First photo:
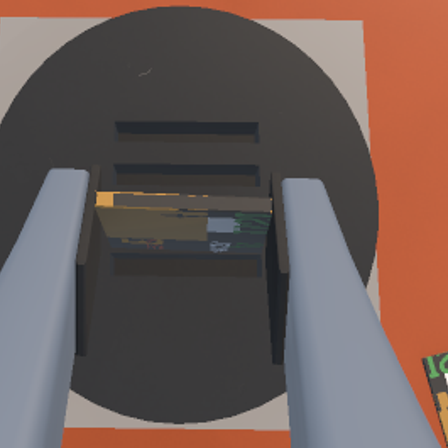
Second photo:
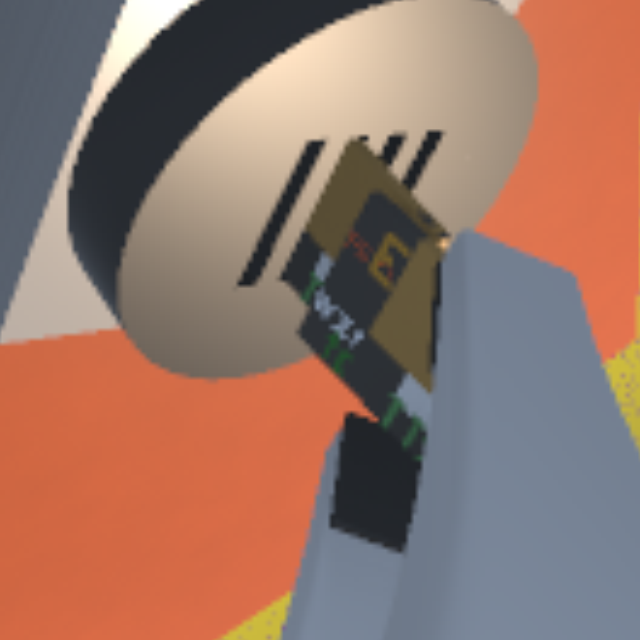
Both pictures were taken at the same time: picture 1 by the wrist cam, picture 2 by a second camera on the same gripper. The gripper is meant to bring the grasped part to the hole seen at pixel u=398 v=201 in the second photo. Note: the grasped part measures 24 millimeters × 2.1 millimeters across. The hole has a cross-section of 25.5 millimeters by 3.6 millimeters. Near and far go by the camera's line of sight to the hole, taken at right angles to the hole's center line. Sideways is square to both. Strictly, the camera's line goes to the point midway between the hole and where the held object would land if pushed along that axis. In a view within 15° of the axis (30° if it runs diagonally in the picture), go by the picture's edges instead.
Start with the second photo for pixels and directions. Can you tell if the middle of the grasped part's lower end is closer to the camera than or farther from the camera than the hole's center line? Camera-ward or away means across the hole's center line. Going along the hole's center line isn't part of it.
Closer
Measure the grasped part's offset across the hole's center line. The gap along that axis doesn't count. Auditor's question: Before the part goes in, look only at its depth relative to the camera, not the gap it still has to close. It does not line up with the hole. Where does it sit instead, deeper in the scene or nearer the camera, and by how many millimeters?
Nearer the camera, 15.2 mm
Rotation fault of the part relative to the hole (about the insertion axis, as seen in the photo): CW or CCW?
CW
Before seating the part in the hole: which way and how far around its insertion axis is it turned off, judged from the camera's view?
clockwise 2°
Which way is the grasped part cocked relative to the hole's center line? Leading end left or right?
Left
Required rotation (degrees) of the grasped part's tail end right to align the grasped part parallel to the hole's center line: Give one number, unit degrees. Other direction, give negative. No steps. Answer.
-4
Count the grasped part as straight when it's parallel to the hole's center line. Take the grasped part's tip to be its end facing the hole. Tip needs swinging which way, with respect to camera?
Away from the camera.
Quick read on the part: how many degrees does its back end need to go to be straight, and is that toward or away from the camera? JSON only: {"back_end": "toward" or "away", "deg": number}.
{"back_end": "toward", "deg": 3}
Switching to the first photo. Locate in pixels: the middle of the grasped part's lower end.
[186, 243]
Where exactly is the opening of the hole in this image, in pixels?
[186, 131]
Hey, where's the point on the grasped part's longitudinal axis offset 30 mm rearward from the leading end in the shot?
[183, 205]
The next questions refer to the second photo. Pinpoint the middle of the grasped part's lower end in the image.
[336, 263]
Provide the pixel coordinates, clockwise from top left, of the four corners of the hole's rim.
[427, 131], [445, 130], [371, 266], [353, 269]
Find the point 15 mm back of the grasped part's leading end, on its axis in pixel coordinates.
[414, 341]
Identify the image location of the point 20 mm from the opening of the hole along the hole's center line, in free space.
[486, 296]
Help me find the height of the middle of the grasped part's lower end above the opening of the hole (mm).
9.8 mm
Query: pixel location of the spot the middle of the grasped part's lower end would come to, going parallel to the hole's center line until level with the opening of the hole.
[295, 214]
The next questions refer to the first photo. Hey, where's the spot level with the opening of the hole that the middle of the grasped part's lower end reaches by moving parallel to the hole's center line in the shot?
[186, 248]
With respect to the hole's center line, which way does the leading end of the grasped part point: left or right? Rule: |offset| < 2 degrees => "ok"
ok
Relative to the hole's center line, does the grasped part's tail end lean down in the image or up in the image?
Up
